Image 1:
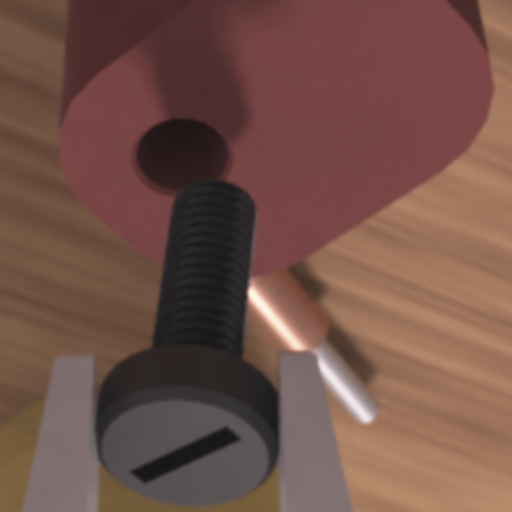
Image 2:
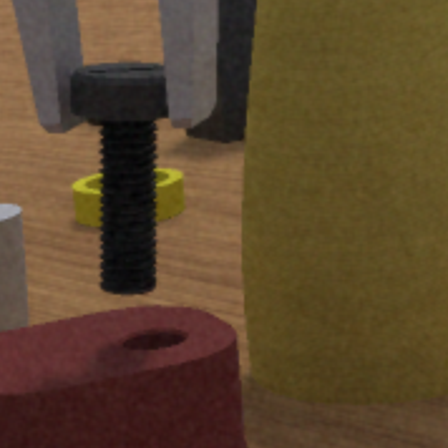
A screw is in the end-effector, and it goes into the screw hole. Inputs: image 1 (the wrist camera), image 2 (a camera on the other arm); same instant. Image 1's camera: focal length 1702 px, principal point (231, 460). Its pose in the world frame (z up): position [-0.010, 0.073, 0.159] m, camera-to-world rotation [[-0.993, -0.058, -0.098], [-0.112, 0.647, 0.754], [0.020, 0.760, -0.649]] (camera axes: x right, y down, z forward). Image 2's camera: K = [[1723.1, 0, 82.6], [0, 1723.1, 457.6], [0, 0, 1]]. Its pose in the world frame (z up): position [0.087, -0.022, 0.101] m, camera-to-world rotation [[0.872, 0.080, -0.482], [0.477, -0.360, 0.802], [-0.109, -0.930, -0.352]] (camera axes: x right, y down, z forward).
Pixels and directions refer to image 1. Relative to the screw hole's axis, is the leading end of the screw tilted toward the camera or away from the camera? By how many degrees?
Toward, 1.8°
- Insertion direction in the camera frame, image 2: [0.11, 0.93, 0.35]
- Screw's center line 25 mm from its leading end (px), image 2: (128, 101)
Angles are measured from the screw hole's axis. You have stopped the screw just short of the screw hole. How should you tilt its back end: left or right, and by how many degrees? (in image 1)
Right, 5.6°
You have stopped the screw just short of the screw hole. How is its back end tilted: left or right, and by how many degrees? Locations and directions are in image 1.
Left, 5.6°
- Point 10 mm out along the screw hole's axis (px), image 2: (146, 267)
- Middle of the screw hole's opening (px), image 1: (182, 158)
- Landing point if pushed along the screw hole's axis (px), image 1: (213, 158)
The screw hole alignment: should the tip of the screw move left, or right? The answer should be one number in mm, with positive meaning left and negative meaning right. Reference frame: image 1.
+2.9
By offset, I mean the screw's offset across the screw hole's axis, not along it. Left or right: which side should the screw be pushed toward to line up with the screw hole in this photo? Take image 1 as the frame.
left
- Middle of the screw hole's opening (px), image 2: (153, 339)
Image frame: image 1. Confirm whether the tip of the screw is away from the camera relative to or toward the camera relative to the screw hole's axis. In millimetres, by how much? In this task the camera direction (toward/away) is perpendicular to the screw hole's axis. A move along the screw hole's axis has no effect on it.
0.0 mm
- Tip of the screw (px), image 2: (128, 288)
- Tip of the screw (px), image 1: (214, 209)
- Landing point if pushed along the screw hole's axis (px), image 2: (133, 338)
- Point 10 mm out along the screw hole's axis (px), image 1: (182, 229)
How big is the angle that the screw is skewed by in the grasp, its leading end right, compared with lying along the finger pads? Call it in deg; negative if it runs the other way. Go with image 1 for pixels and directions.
+5.6
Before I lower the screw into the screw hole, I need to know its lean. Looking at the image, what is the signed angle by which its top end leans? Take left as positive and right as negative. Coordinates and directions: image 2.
-5.9°
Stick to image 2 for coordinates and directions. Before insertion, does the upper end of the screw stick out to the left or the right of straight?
right
